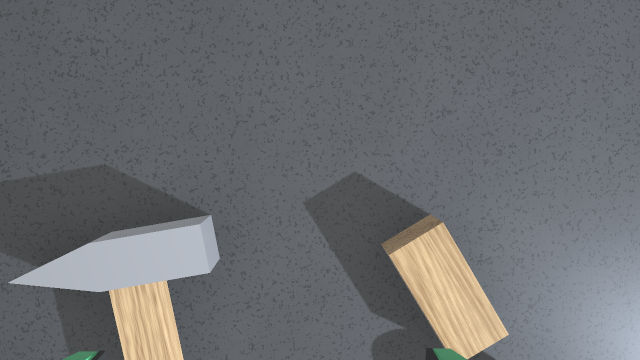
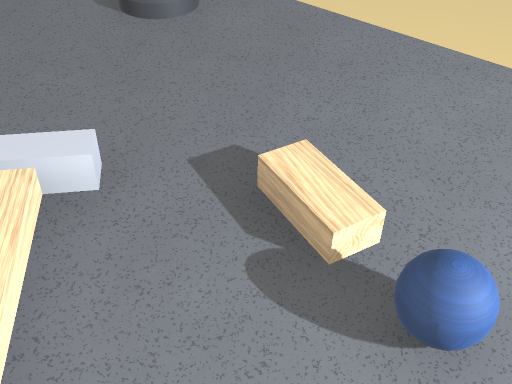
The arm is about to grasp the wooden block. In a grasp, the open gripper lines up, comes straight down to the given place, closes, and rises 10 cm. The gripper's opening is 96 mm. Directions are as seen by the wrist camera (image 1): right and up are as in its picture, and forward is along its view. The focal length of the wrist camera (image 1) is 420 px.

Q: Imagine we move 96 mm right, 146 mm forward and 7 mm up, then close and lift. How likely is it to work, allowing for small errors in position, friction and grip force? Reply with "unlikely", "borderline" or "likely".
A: likely

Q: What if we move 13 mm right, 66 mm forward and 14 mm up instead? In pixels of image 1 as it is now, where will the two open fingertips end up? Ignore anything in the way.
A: (209, 265) and (418, 265)

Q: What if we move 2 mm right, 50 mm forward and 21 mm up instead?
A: (172, 257) and (400, 257)

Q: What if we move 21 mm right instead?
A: (175, 359) and (492, 356)

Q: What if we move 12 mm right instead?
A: (146, 358) and (464, 356)

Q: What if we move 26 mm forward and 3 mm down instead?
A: (143, 335) and (407, 333)

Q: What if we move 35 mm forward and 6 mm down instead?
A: (152, 336) and (403, 334)
